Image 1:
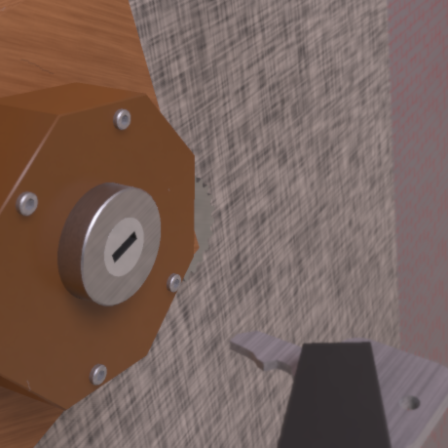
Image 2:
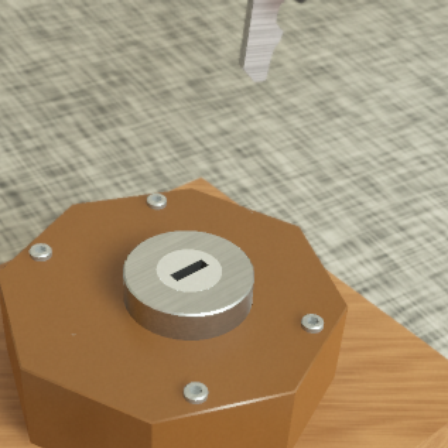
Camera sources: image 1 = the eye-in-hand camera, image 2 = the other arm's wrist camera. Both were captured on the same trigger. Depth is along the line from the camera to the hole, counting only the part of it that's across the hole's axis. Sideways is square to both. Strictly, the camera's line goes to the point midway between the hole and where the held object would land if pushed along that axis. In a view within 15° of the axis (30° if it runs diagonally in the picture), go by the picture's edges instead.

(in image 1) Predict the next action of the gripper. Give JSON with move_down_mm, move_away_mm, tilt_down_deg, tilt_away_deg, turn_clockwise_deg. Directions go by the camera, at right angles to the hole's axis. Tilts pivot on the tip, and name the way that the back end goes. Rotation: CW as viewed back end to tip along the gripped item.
{"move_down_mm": -13.6, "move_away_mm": 9.7, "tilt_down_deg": -3, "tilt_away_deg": 3, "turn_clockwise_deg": -13}
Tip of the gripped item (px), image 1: (234, 341)
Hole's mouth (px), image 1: (124, 246)
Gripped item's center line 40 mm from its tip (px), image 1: (402, 406)
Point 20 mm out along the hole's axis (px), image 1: (190, 264)
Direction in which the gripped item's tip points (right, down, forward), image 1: [-0.86, -0.16, 0.49]
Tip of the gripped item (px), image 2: (257, 78)
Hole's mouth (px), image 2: (189, 270)
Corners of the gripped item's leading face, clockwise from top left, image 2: (249, 76), (260, 75), (265, 80), (254, 81)
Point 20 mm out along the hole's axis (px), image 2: (192, 197)
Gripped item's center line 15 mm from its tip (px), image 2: (268, 7)
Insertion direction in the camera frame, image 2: [-0.11, 0.71, 0.69]
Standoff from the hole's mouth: 42.3 mm
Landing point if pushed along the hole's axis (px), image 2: (243, 241)
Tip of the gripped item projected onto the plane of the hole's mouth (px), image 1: (81, 295)
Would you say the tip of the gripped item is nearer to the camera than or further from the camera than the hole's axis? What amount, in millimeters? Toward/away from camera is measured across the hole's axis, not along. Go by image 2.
Further, 11.8 mm
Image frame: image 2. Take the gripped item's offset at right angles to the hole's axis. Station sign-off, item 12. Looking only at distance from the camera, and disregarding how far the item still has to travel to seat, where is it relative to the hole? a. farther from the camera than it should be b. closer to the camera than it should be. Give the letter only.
a
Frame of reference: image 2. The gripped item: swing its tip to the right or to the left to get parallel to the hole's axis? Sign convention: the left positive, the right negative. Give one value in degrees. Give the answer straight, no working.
-4
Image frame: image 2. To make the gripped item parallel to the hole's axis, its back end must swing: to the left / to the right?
Left
